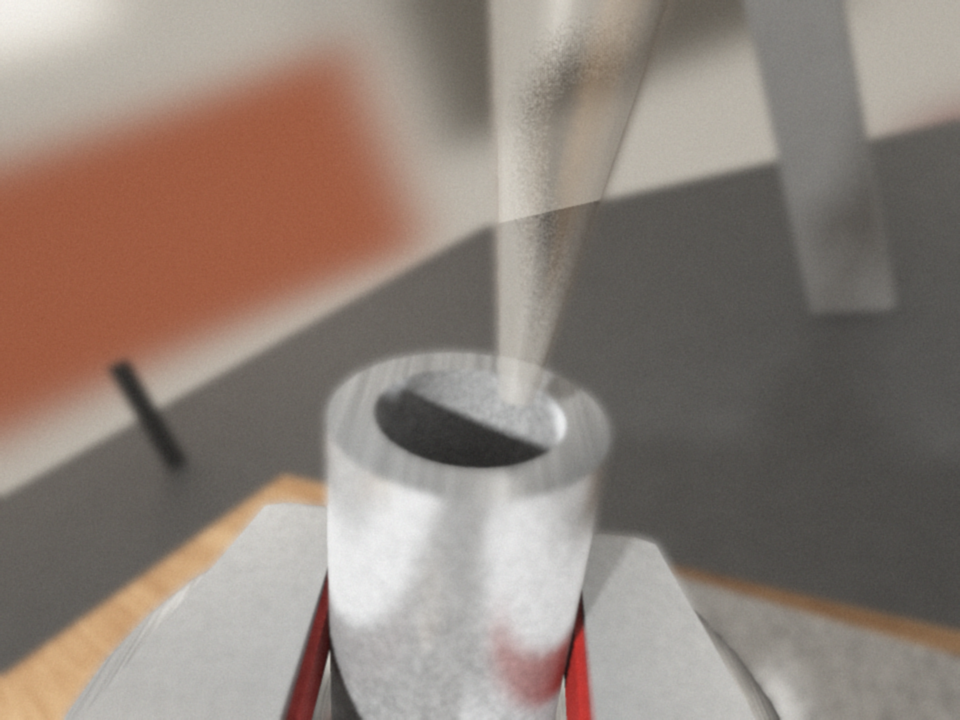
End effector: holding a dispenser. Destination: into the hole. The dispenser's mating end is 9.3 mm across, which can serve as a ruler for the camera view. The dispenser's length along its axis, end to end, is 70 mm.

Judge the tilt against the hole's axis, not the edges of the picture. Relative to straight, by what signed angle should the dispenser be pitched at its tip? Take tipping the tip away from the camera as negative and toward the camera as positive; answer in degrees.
-7°
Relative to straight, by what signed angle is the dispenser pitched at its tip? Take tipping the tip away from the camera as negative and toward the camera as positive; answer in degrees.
+7°
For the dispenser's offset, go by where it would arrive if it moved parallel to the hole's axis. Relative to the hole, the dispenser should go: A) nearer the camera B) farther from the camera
B
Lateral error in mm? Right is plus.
2 mm
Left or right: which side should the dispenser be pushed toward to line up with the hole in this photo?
left
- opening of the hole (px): [470, 412]
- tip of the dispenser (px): [516, 398]
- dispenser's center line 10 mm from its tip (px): [545, 212]
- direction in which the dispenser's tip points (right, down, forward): [-0.13, 0.94, 0.32]
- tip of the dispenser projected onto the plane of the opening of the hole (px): [512, 431]
